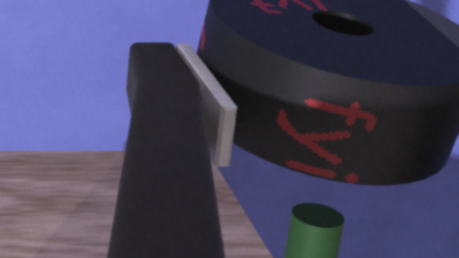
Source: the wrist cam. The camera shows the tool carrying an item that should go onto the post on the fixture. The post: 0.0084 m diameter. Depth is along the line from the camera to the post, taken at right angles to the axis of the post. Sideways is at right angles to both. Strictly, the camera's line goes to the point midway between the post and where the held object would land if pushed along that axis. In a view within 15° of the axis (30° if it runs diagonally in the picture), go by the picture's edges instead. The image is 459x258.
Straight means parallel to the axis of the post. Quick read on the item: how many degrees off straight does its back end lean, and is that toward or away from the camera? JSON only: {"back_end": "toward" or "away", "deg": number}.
{"back_end": "toward", "deg": 3}
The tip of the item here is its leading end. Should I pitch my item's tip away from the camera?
No.
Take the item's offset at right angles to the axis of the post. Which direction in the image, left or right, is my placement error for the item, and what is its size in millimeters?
Left, 3.2 mm
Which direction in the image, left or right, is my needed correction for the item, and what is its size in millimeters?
Right, 3.2 mm
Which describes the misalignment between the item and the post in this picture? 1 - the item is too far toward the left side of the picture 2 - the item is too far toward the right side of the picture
1
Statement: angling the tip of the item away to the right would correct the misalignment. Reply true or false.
true
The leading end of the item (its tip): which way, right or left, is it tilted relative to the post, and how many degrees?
Left, 7°
